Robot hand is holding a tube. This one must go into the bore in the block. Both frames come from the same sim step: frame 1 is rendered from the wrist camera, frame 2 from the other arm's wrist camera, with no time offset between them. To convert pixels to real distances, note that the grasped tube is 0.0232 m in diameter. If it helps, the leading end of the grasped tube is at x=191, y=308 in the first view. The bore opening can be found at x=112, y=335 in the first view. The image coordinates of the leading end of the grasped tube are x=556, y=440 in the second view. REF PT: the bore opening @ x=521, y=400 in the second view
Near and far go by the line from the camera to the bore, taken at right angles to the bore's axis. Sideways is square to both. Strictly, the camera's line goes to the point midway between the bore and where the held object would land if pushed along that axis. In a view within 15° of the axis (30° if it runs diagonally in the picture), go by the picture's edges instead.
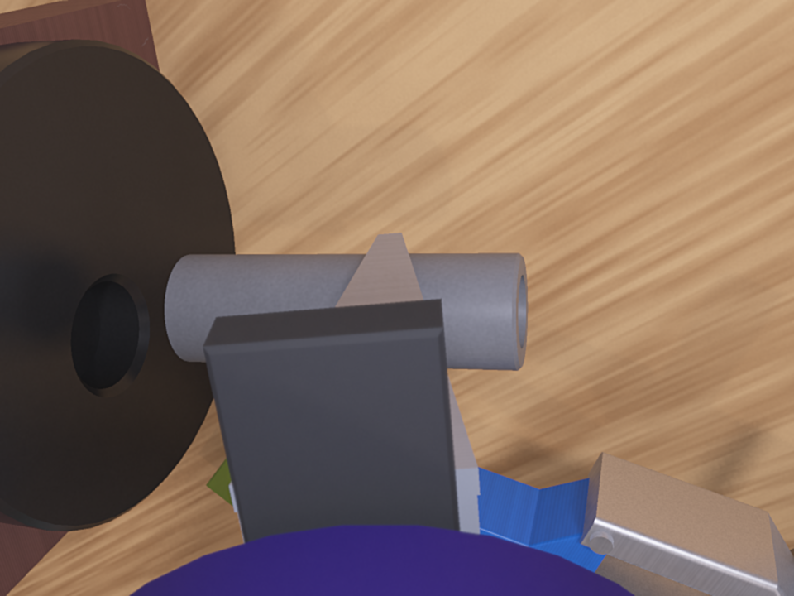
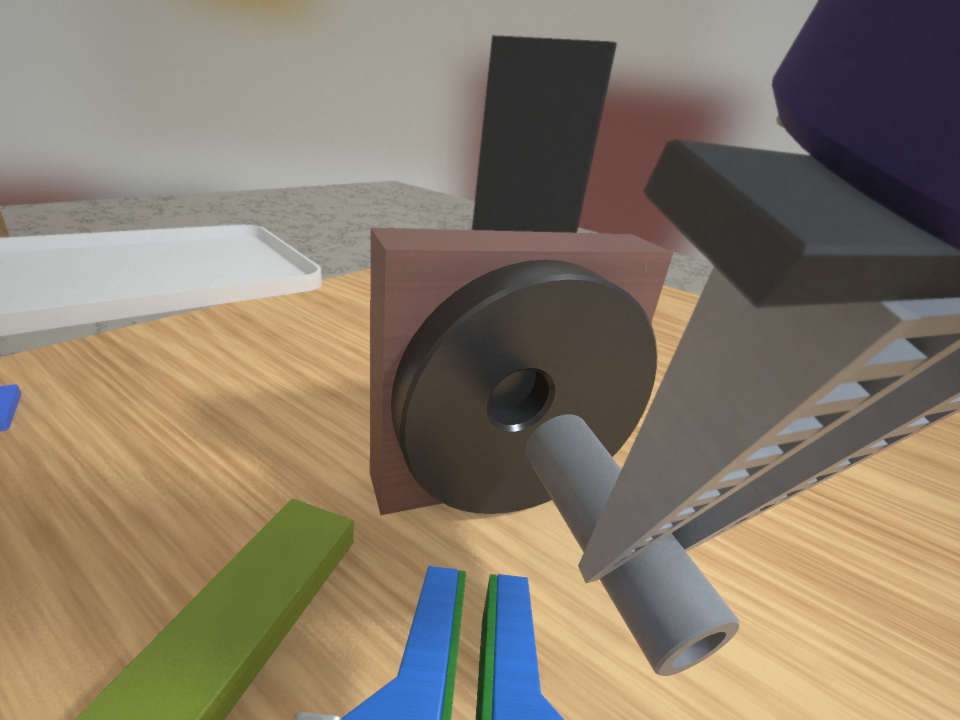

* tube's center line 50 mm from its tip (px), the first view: x=415, y=310
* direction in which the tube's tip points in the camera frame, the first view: [-0.97, -0.01, 0.25]
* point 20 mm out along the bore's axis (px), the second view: x=547, y=433
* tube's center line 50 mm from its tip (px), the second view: x=643, y=568
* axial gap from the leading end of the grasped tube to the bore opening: 18.2 mm
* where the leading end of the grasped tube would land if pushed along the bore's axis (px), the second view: x=532, y=410
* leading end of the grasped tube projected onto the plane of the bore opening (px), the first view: x=120, y=303

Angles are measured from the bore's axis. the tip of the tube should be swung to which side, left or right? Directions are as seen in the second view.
left

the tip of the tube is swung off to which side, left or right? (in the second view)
right

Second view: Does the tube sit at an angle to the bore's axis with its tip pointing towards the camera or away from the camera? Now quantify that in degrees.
towards, 4°

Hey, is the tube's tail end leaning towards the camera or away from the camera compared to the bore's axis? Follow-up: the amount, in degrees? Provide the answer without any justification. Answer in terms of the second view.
away, 4°

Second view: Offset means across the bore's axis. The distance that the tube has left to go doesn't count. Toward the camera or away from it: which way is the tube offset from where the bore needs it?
Away

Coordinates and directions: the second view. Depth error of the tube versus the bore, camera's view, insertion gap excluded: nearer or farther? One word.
farther
